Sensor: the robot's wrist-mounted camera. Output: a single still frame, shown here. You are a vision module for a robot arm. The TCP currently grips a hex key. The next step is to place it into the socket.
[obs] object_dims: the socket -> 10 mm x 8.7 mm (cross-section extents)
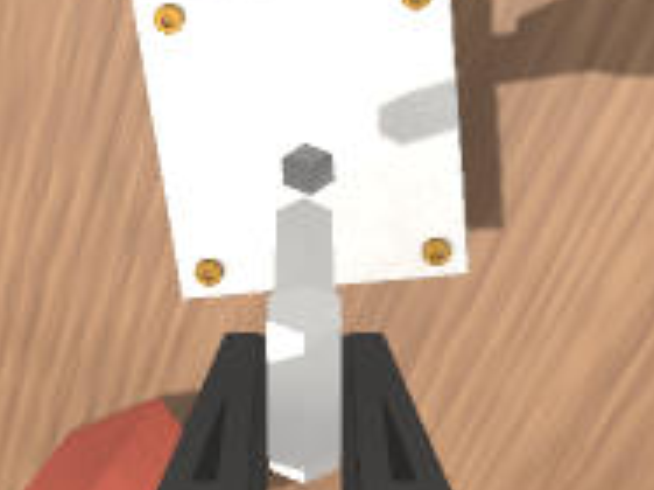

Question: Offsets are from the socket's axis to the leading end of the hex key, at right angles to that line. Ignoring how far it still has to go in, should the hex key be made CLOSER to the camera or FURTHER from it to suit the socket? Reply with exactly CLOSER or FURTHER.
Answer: FURTHER
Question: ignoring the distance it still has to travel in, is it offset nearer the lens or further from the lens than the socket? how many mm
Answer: nearer the lens, 3.4 mm
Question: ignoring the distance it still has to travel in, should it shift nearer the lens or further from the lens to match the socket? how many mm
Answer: further from the lens, 3.4 mm
